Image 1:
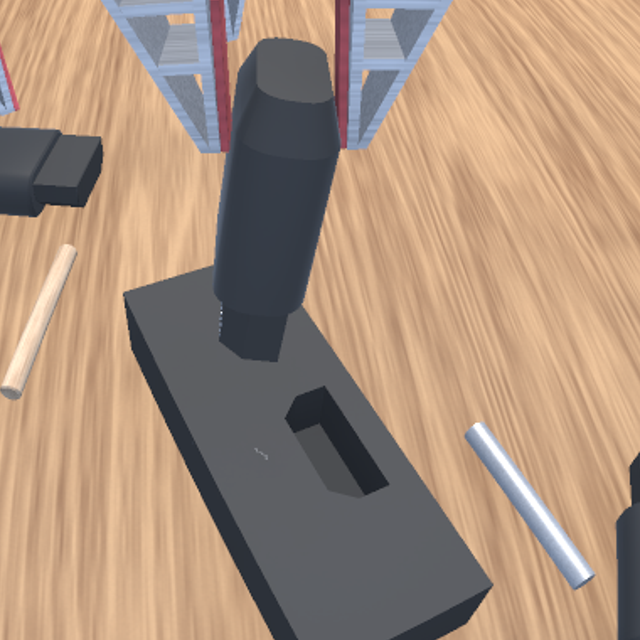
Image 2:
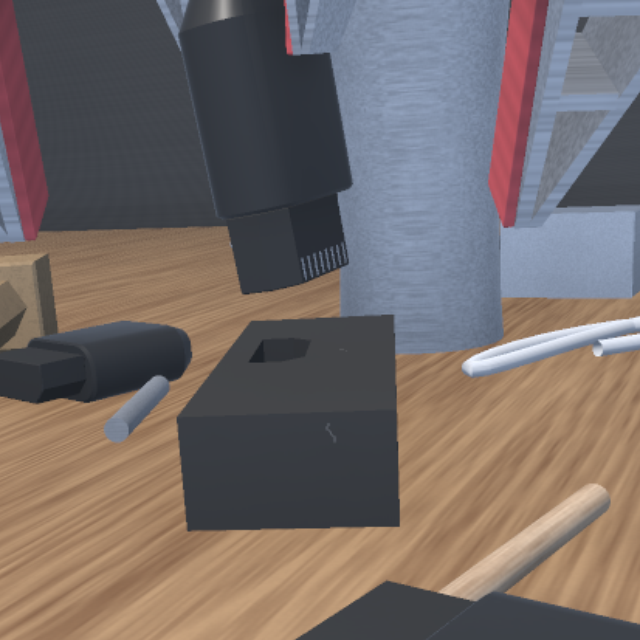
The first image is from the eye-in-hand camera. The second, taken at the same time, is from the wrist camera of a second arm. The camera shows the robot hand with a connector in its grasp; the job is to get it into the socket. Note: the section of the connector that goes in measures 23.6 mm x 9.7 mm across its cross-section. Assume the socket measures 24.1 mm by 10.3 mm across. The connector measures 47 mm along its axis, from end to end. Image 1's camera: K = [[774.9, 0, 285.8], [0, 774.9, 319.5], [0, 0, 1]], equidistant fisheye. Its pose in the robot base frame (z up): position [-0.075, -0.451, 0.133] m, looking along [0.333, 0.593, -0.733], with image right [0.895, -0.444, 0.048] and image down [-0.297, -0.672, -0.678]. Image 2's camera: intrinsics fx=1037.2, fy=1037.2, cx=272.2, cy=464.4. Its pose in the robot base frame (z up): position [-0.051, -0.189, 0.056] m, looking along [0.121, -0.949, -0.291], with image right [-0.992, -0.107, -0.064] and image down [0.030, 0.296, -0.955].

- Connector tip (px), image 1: [248, 311]
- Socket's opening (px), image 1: [331, 443]
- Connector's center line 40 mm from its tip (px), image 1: [285, 108]
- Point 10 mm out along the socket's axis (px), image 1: [336, 410]
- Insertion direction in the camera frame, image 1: [-0.05, 0.68, 0.73]
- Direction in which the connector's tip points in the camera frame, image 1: [-0.16, 0.72, 0.67]
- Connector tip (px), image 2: [302, 277]
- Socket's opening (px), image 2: [281, 349]
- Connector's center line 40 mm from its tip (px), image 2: [254, 28]
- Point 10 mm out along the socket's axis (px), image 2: [278, 298]
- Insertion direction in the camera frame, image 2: [0.06, 0.95, 0.29]
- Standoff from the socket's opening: 16.3 mm
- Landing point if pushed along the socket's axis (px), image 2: [307, 370]
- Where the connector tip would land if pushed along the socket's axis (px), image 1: [247, 370]
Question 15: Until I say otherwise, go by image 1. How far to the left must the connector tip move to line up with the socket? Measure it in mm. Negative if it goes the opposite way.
-16.5
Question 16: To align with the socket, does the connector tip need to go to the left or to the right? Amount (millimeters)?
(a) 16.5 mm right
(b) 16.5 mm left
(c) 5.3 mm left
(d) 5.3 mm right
a
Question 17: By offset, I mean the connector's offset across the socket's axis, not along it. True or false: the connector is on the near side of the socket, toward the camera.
False
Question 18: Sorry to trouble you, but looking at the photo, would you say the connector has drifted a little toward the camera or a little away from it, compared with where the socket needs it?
away
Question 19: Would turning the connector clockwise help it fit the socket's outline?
No.
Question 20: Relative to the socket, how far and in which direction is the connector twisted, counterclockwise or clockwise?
It's twisted 25.3° clockwise.
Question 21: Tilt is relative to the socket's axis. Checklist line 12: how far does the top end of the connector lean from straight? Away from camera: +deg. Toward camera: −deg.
4.6°
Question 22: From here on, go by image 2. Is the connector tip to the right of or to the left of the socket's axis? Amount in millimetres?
Right, 4.5 mm
